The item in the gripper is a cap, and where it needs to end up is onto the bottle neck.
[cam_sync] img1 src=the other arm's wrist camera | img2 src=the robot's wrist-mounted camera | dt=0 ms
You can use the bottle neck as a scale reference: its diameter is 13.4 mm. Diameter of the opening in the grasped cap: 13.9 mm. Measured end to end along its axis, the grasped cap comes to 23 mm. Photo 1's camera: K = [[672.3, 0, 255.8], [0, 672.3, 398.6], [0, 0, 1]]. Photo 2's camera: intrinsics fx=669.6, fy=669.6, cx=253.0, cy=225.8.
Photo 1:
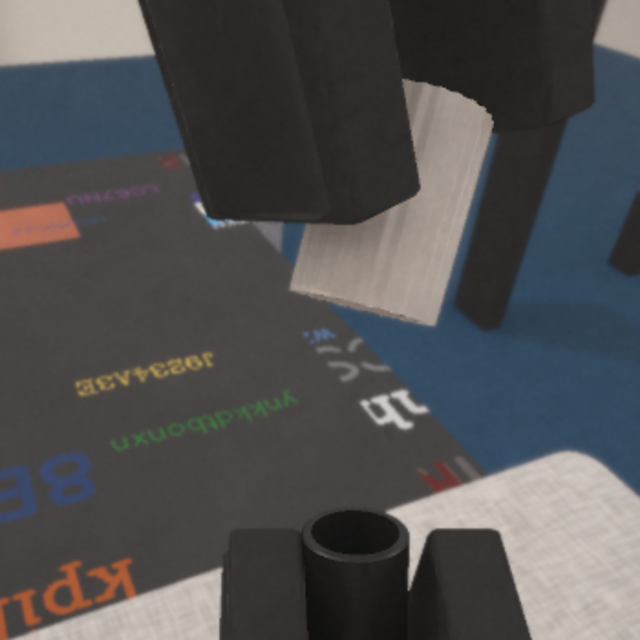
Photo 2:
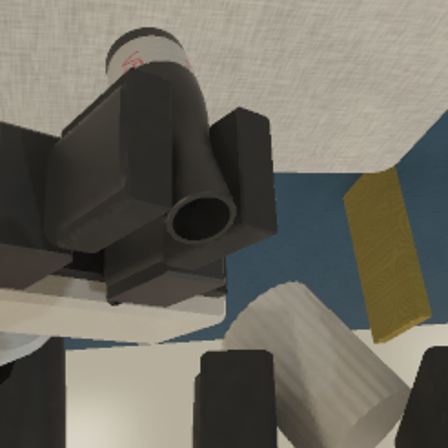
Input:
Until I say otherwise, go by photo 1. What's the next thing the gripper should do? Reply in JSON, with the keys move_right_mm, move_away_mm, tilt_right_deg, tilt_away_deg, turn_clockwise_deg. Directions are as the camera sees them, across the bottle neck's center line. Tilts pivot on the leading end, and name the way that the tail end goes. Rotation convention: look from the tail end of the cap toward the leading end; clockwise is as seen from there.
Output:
{"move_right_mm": -0.8, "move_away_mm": -4.1, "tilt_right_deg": -15, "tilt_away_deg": -14, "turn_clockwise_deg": 0}
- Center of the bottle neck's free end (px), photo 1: (355, 531)
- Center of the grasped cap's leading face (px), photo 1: (361, 307)
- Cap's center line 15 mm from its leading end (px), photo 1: (396, 179)
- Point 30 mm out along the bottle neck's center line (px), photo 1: (354, 291)
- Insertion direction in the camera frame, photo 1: [0.05, 0.95, 0.32]
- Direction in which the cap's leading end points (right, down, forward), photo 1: [-0.25, 0.96, 0.13]
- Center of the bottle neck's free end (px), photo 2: (201, 219)
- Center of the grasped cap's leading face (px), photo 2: (265, 325)
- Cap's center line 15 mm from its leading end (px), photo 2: (330, 394)
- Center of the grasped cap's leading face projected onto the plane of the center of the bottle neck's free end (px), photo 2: (218, 206)
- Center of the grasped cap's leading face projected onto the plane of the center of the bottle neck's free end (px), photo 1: (361, 515)
